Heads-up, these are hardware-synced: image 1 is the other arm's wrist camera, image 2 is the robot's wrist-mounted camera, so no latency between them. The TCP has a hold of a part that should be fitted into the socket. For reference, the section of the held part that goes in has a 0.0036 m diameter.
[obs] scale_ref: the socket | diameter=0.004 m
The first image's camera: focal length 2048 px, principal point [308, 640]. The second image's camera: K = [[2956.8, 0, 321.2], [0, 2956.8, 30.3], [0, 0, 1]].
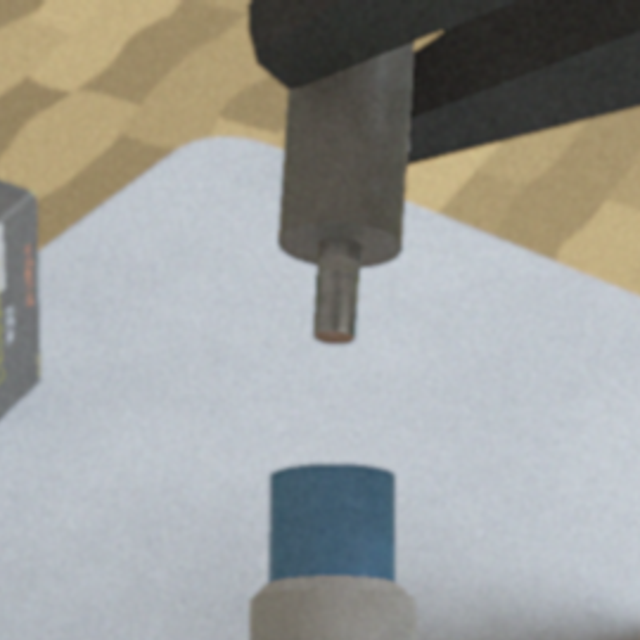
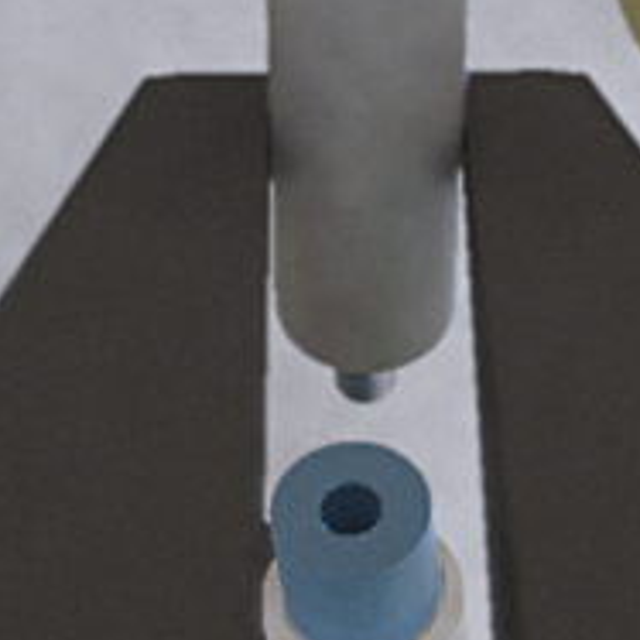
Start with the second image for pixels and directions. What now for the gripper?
Tilt the part's tail end 4 deg to the left, pivoting on its tip. Shift the part 0.2 cm to the left and 0.1 cm nearer to the camera. Then slide it straight in.
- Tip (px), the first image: [334, 338]
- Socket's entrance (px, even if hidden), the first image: [332, 476]
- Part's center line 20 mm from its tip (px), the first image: [348, 110]
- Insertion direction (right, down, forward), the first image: [0.00, 0.99, -0.13]
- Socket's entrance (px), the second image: [350, 508]
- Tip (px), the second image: [364, 380]
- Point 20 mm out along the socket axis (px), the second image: [322, 309]
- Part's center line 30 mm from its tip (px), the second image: [366, 44]
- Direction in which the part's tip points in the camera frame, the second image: [0.01, 0.67, 0.74]
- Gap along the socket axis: 1.2 cm
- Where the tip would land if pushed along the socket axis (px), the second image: [379, 495]
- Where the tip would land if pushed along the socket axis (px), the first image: [334, 481]
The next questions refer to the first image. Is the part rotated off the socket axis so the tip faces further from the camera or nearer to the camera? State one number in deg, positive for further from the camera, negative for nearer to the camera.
-3
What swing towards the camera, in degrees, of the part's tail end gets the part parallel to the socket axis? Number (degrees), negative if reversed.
+3
